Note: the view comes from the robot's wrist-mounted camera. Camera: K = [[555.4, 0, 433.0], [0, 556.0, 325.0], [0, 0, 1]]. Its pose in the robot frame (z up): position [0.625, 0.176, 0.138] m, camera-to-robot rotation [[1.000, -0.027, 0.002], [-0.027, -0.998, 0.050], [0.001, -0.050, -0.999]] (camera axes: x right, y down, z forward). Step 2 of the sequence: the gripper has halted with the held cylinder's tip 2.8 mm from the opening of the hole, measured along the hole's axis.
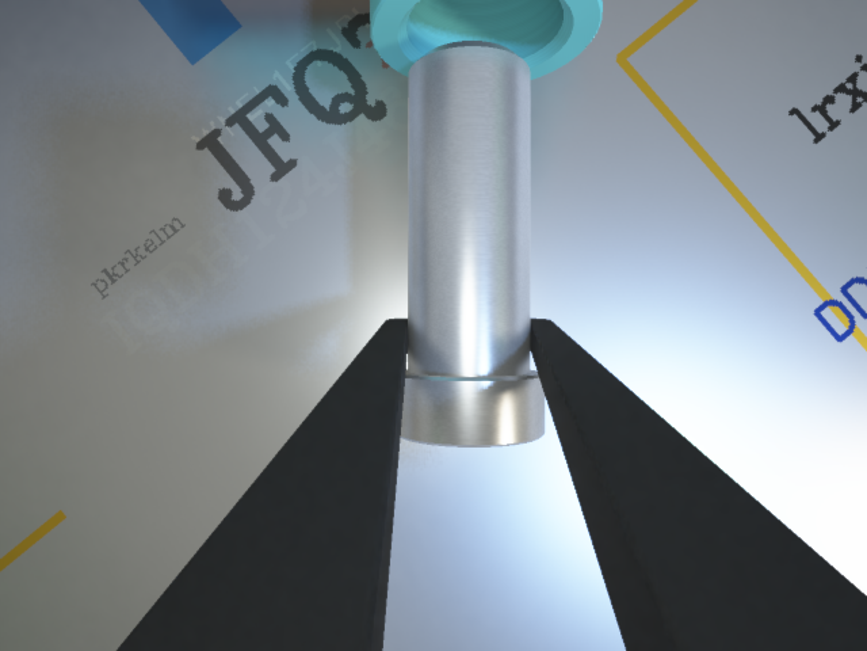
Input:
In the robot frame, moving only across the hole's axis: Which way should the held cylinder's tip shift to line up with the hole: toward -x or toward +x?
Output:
+x

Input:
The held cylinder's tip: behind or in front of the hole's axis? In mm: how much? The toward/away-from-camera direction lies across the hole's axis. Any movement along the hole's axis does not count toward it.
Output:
Behind, 4.8 mm

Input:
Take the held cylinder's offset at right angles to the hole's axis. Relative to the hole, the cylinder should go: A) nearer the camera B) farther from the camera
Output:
A

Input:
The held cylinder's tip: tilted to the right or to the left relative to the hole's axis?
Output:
Right

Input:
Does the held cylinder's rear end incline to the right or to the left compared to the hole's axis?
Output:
Left

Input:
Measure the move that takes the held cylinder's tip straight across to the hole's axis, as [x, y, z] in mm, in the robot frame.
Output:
[2.6, 0.0, 5.1]

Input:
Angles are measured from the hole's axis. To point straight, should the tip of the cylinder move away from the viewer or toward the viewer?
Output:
away

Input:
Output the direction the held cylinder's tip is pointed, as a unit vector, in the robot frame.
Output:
[0.03, 1.00, 0.04]

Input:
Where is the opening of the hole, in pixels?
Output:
[484, 36]

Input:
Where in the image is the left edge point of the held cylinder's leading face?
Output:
[419, 68]

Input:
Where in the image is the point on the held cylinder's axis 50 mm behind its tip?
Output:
[468, 331]

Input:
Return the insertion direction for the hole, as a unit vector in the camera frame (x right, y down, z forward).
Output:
[-0.03, -1.00, 0.05]

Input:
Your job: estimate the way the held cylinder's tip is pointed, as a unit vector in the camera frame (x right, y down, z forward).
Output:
[0.00, -1.00, 0.01]

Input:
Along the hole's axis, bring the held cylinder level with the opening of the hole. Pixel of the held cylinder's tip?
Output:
[468, 52]

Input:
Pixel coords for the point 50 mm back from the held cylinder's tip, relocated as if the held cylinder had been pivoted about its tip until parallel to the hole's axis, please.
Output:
[476, 331]
